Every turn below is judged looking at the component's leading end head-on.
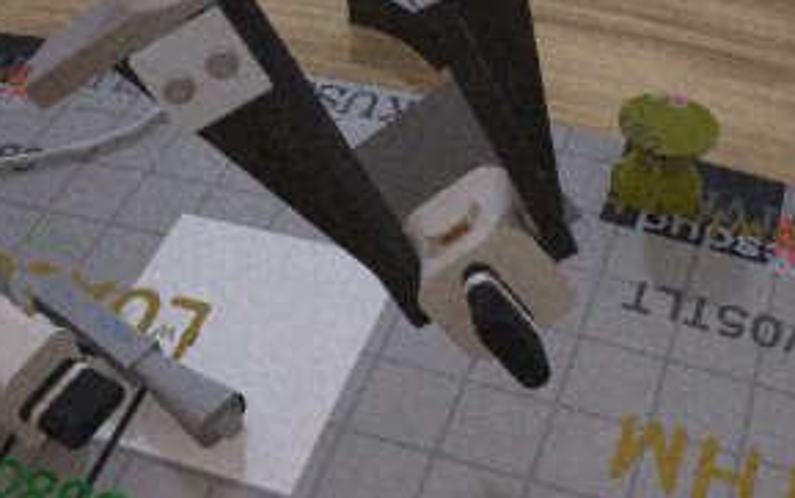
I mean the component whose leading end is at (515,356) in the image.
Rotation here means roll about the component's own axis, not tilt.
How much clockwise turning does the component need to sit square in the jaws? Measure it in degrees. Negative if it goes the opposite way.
+9
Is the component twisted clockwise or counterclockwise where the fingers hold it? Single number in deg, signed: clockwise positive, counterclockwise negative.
-9
